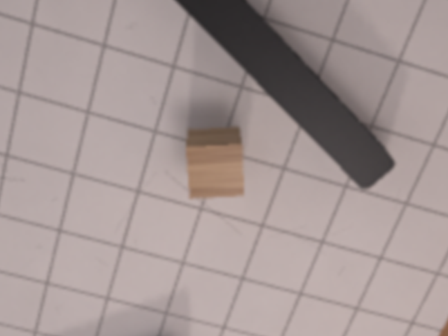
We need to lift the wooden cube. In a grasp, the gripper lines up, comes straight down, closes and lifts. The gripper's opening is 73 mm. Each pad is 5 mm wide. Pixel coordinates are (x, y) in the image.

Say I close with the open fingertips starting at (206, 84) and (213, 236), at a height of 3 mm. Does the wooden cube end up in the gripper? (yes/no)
yes
